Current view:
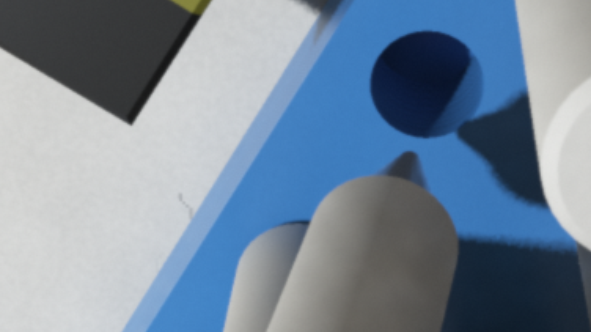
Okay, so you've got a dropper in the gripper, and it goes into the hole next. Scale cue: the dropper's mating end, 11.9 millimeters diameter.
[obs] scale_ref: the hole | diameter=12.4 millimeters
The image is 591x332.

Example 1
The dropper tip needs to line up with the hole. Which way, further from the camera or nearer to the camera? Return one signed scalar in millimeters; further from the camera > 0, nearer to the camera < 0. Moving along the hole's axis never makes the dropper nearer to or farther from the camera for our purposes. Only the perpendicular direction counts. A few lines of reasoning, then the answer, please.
Tip at (409, 161), hole at (427, 85)
Gap along the axis ≈ 9.6 mm
Pushed straight in, it lands at (410, 127)
Its miss has a component of 42.3 px further from the camera
Scale that way ≈ 8.6 px/mm
Offset = 42.3 / 8.6 = 4.9 mm
Answer: -4.9

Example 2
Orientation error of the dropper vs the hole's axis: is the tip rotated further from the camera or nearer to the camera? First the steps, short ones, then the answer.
If it were straight, the dropper would be seen about 23° from end-on
It's seen about 26° from end-on
Its tail end leans 26 - 23 = 3° further from the camera, so its tip points nearer to the camera
Answer: Nearer

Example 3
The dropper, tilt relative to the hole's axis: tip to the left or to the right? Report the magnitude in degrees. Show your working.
Tip at (409, 161)
30 mm back along its center line: (365, 301)
If it were straight, that would be at (406, 290)
The difference has a component of 41.5 px to the left
At about 11.14 px/mm, that's 41.5 / 11.14 = 3.7 mm
Its tail end leans asin(3.7 / 30) = 7° that way, so its tip points to the right
Answer: 7° right

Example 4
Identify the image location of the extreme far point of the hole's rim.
(426, 138)

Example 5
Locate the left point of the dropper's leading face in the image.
(398, 160)

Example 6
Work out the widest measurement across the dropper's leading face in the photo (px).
23

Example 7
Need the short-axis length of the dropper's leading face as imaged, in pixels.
20

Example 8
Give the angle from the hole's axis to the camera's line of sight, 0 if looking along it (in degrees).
20

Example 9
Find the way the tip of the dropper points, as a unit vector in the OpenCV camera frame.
[0.15, -0.44, 0.88]
